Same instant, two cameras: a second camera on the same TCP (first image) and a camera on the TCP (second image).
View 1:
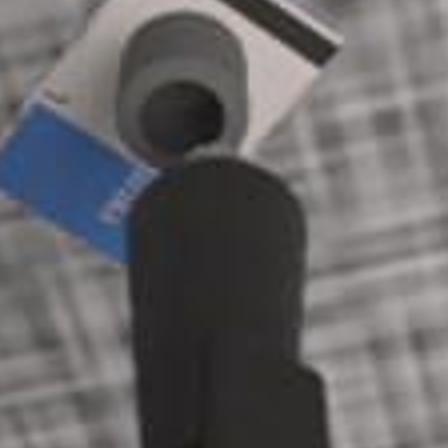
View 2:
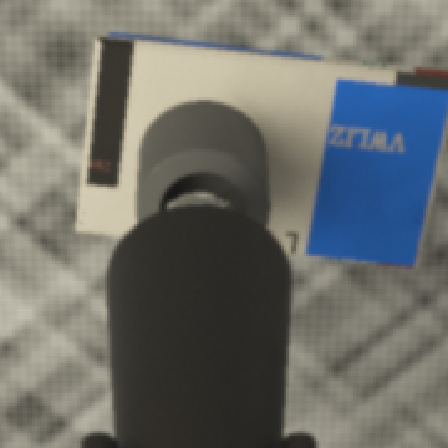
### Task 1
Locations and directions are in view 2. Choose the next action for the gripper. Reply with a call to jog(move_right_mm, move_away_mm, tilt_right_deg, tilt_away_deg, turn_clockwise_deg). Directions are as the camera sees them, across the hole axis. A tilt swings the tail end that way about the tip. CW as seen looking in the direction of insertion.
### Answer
jog(0.5, 4.6, 0, 0, 0)
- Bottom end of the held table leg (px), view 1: [215, 177]
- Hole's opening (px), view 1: [182, 118]
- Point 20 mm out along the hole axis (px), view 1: [180, 198]
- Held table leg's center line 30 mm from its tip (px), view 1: [216, 315]
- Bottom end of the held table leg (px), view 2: [199, 226]
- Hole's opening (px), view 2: [203, 210]
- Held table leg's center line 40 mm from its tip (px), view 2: [199, 421]
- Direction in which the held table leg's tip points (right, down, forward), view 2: [0.00, -0.51, 0.86]
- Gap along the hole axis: 12.0 mm
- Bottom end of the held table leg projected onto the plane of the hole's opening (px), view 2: [199, 179]
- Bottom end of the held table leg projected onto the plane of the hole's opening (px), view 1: [215, 131]

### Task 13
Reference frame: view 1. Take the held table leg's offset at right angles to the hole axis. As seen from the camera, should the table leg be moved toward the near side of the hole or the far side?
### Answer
near

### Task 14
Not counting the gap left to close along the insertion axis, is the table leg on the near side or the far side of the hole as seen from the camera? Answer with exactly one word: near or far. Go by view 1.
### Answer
far
